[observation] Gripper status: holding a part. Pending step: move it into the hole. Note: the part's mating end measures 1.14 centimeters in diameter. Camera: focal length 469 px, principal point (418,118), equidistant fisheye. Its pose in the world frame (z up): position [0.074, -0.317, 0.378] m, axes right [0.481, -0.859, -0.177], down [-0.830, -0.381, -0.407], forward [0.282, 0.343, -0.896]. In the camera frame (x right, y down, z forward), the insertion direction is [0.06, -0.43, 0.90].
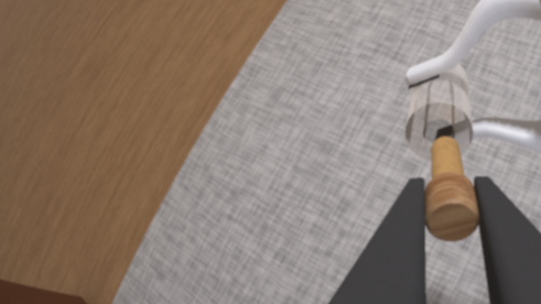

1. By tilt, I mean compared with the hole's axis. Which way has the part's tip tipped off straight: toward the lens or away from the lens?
Away from the lens, by 2°.

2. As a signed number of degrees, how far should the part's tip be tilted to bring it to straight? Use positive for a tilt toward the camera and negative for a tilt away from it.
+2°
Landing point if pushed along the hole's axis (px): (445,140)
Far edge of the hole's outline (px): (438,147)
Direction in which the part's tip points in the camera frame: [0.00, -0.40, 0.91]

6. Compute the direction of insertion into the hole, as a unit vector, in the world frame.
[0.64, 0.42, -0.64]
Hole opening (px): (439,133)

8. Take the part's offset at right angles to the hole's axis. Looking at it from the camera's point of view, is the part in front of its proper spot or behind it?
behind

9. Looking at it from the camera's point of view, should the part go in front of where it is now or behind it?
front
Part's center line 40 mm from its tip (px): (451,210)
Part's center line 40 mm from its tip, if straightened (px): (444,213)
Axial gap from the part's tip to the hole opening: 6.7 mm
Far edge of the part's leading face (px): (444,161)

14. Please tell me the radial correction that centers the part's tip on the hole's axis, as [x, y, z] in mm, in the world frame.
[0.8, 2.8, 2.7]
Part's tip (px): (445,149)

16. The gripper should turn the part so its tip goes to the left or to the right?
So the tip goes to the right.

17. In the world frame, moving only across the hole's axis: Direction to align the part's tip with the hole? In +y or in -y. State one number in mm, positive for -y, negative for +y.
-2.8
